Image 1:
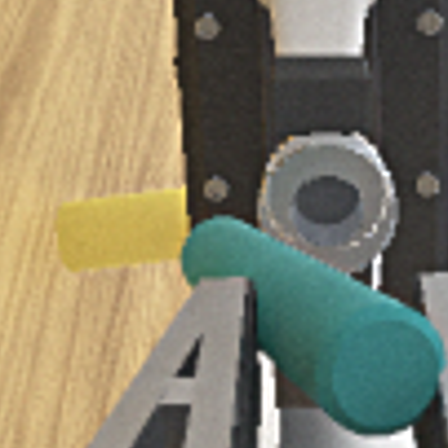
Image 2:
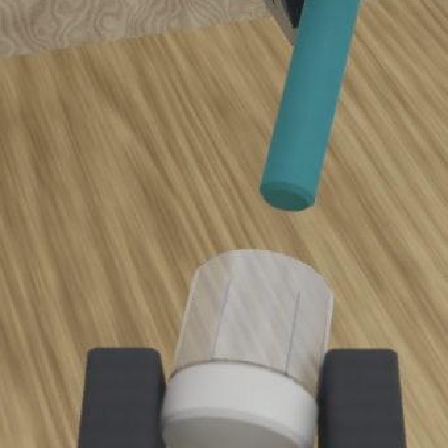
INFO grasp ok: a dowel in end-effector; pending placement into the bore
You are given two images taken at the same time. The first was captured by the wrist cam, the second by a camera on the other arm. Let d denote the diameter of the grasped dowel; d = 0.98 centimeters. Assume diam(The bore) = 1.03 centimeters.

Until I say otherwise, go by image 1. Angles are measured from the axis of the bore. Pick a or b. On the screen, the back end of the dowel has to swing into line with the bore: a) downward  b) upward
a

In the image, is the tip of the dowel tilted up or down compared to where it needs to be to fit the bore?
down

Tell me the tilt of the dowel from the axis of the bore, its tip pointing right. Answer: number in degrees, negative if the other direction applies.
-15.9

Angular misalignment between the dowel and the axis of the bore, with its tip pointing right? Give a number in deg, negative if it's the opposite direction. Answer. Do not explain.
-15.9
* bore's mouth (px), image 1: (327,211)
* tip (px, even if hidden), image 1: (220,257)
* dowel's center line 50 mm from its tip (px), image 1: (346,346)
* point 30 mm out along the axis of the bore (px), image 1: (329,256)
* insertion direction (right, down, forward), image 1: [0.01, -0.36, 0.93]
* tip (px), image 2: (285,200)
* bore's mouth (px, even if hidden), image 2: (263,292)
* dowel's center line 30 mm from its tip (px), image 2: (321,46)
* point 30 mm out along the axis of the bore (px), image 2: (292,136)
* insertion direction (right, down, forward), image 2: [-0.17, 0.88, -0.44]
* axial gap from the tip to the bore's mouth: 28.1 mm
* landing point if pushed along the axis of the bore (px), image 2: (259,340)
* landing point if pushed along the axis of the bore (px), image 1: (235,214)

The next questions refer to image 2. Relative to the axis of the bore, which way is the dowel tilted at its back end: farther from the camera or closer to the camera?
closer

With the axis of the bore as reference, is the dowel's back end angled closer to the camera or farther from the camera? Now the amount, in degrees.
closer, 16.3°
